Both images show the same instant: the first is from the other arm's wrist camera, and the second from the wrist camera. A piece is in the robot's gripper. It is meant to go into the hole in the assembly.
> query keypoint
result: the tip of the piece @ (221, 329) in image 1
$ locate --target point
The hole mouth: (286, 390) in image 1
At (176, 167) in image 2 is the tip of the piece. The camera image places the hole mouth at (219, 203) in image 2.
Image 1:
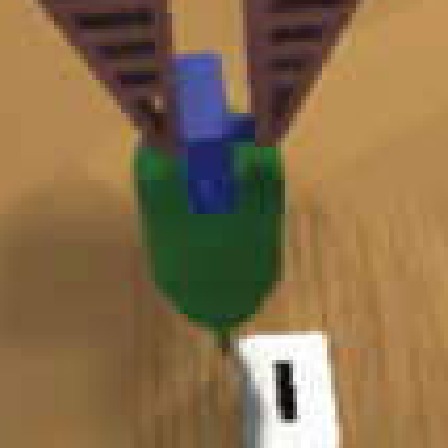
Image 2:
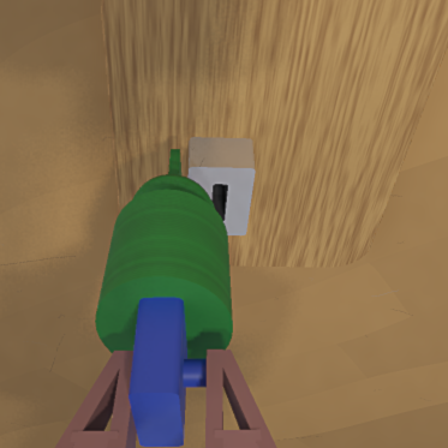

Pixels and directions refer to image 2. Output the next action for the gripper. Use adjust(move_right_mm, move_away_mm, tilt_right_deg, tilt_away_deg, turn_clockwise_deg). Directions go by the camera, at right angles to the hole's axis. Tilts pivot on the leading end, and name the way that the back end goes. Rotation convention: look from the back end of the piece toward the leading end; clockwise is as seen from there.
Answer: adjust(10.2, 15.0, 1, 0, 3)
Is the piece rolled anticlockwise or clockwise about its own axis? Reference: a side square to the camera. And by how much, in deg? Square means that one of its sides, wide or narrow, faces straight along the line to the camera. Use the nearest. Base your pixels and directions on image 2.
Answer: 5.3° anticlockwise
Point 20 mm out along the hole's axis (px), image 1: (284, 309)
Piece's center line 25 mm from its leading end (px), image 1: (213, 225)
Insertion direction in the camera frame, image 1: [-0.02, 0.70, 0.71]
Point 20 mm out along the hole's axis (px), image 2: (220, 278)
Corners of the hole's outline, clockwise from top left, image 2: (212, 183), (228, 184), (224, 221), (210, 221)
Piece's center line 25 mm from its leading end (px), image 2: (169, 267)
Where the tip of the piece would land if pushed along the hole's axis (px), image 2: (177, 162)
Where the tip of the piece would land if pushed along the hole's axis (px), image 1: (222, 334)
